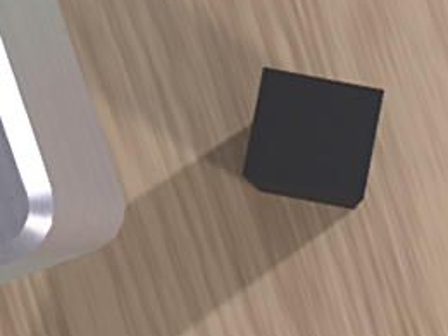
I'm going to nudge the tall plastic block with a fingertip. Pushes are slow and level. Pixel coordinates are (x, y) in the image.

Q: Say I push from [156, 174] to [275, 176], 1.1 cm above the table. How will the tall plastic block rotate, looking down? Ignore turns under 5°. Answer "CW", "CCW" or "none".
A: CCW

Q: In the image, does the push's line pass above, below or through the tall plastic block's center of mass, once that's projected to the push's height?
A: Below it

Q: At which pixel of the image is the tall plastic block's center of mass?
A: [314, 147]

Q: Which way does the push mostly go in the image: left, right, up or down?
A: right
